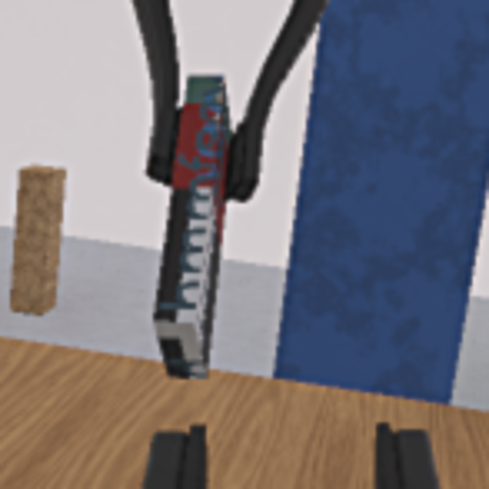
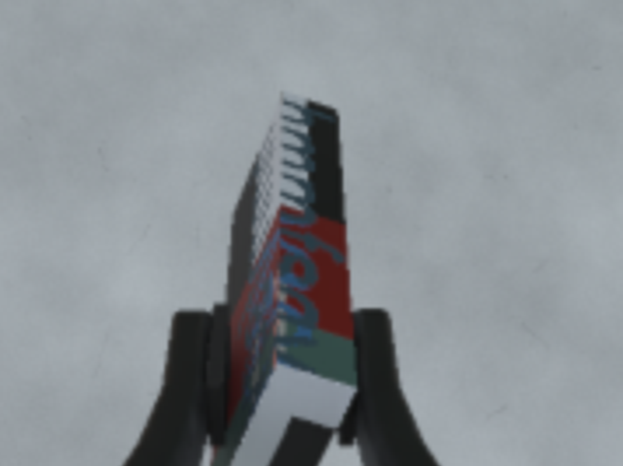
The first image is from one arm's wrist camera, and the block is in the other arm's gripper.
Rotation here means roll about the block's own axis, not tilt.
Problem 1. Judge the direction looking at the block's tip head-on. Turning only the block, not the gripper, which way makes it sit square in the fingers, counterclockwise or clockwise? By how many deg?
Clockwise, 21.1°

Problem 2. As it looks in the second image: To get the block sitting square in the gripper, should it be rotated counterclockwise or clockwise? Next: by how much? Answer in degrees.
Counterclockwise, 21.1°
